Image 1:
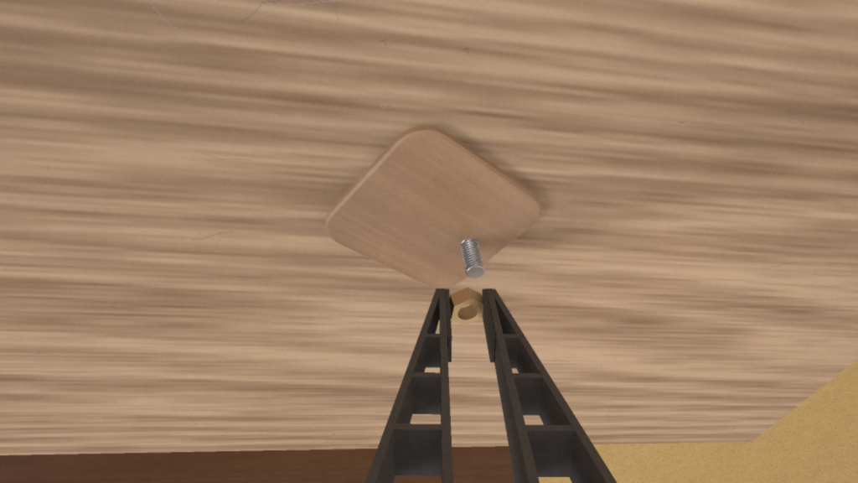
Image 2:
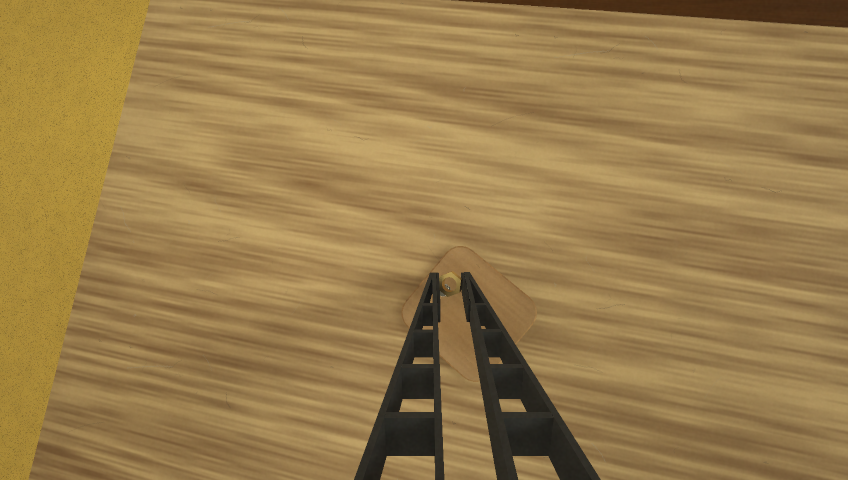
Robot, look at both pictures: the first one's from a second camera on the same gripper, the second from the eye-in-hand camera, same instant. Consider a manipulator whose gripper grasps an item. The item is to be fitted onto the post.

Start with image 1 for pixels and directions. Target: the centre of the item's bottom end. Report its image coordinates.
x=463, y=300
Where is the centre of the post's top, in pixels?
x=475, y=272
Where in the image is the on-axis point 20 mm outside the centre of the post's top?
x=486, y=326
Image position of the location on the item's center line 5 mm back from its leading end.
x=468, y=311
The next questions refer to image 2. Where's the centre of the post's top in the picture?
x=442, y=290
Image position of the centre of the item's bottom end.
x=451, y=283
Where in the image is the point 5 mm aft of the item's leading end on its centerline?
x=449, y=284
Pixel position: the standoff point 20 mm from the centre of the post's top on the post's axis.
x=438, y=291
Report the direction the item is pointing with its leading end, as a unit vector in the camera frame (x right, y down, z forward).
[0.25, -0.01, 0.97]
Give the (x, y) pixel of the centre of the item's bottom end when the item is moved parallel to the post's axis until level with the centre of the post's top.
x=452, y=283
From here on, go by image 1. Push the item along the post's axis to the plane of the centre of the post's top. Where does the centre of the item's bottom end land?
x=460, y=280
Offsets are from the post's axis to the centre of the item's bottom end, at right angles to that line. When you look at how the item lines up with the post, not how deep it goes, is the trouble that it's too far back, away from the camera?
Yes
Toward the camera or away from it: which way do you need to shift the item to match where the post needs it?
Toward
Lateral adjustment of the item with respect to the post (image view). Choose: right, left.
Right
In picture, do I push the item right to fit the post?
Yes
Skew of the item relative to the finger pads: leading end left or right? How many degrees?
13° left
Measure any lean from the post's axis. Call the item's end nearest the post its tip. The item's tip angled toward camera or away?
away
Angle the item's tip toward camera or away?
toward
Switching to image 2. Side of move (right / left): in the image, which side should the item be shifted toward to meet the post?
Left
